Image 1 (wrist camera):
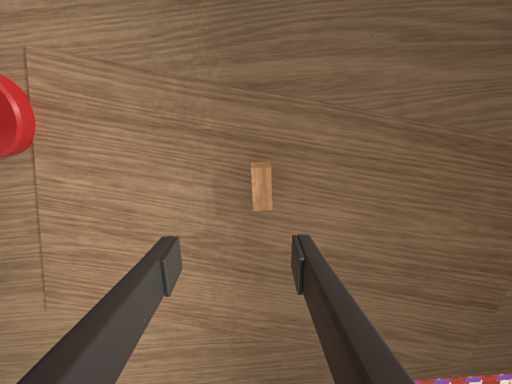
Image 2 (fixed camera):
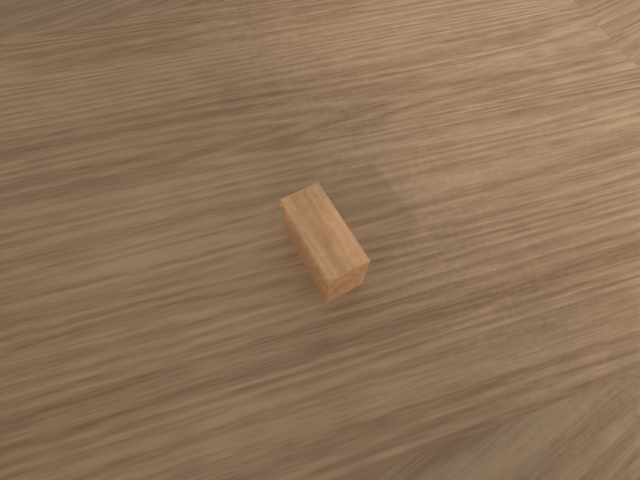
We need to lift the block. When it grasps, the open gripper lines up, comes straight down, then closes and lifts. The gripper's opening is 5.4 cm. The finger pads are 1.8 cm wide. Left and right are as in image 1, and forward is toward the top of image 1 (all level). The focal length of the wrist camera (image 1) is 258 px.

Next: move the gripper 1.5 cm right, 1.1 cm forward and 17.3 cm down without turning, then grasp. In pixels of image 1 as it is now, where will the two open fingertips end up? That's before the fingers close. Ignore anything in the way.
(234, 162) and (283, 161)

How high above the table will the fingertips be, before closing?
0.7 cm

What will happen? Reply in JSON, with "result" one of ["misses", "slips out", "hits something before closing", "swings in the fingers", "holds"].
{"result": "holds"}
